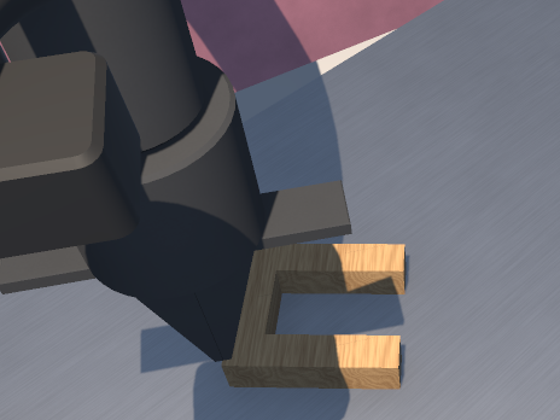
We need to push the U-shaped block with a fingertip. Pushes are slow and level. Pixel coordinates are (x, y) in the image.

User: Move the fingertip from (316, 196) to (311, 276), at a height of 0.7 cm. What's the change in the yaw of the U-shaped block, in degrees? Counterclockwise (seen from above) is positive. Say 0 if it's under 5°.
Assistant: 0
